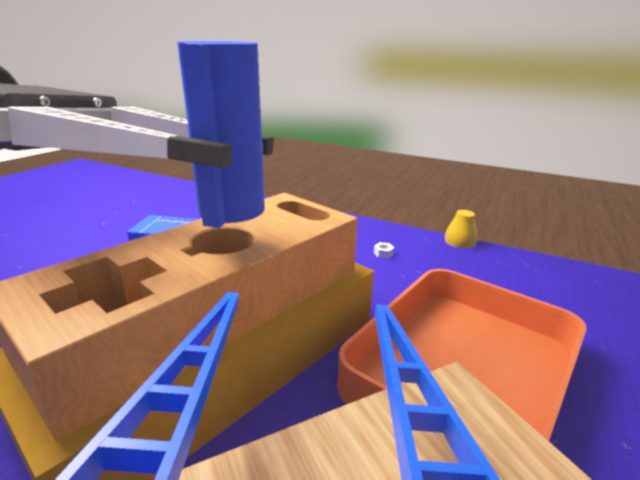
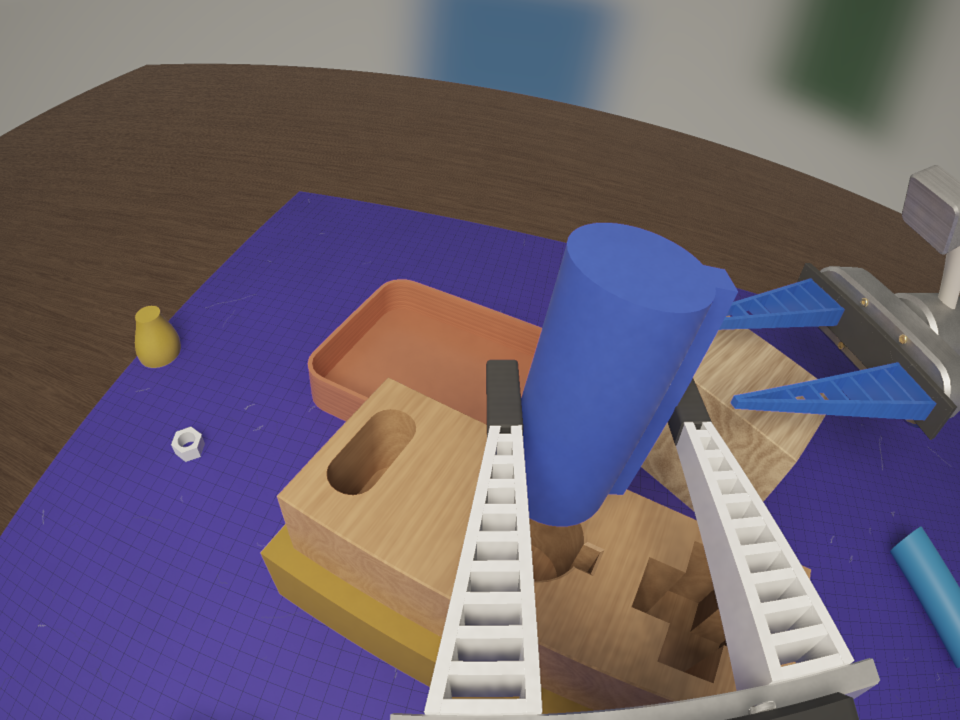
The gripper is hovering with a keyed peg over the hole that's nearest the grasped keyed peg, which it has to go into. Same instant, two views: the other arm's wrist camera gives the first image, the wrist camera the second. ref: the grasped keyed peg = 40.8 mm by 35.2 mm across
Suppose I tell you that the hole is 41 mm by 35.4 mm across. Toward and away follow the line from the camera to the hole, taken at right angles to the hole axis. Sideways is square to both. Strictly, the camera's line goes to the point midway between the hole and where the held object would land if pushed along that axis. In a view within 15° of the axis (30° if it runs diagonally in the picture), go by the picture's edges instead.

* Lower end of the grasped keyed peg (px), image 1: (232, 209)
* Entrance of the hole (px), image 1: (223, 239)
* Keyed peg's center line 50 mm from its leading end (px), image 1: (224, 114)
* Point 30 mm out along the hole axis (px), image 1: (218, 189)
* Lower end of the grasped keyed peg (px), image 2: (553, 479)
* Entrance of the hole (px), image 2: (534, 532)
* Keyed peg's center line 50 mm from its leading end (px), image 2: (602, 365)
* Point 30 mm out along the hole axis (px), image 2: (554, 483)
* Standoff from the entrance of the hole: 20.3 mm
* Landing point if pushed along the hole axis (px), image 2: (540, 511)
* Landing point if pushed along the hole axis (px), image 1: (234, 243)
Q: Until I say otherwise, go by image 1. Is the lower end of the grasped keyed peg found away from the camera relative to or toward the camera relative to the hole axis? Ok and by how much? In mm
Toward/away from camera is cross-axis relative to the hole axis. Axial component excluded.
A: Toward, 6.3 mm
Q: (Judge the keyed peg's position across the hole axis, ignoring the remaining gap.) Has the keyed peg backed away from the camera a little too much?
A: No
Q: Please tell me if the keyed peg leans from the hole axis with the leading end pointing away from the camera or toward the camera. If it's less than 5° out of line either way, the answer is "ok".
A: ok
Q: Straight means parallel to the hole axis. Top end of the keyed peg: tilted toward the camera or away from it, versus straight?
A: Toward
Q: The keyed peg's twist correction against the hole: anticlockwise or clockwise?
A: The twist correction is clockwise.
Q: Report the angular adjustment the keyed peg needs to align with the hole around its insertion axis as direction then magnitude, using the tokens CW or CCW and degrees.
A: CW 27.1
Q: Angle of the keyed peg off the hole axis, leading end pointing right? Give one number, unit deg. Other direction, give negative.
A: 0.5
